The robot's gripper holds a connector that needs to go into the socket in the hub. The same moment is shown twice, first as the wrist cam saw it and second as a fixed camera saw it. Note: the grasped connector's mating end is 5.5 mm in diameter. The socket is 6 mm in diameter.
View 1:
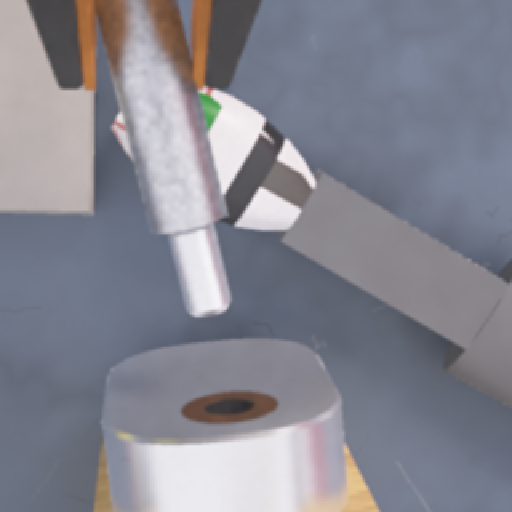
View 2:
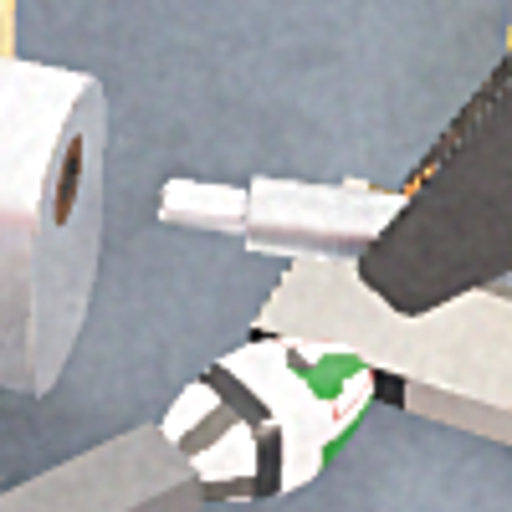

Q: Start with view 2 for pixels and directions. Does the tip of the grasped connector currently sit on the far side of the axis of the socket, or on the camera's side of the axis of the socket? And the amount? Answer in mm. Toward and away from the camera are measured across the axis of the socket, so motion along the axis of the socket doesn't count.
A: 2 mm to the far side
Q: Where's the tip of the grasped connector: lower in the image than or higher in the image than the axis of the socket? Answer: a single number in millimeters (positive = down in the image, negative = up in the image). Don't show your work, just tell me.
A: 0
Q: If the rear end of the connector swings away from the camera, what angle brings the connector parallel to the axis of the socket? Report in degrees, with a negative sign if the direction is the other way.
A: -6
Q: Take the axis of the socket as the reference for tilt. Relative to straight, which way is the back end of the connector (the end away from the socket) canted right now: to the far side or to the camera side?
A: Far side
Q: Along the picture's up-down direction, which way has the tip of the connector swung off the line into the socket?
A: Downward
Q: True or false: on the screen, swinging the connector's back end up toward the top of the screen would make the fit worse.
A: True
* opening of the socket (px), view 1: (229, 407)
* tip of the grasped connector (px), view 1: (210, 311)
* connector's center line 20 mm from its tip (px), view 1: (170, 147)
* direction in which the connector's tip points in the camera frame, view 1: [0.24, 0.94, 0.22]
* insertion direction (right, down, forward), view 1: [0.11, 0.97, 0.24]
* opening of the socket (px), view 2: (68, 180)
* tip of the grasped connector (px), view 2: (162, 201)
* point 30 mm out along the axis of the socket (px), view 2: (302, 232)
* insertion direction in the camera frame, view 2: [-0.96, -0.22, 0.14]
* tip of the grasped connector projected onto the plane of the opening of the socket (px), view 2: (71, 180)
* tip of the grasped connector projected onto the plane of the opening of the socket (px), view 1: (219, 405)
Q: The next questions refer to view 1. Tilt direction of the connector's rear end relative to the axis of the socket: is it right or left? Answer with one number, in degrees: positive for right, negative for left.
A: -8
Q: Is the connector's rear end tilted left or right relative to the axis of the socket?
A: left
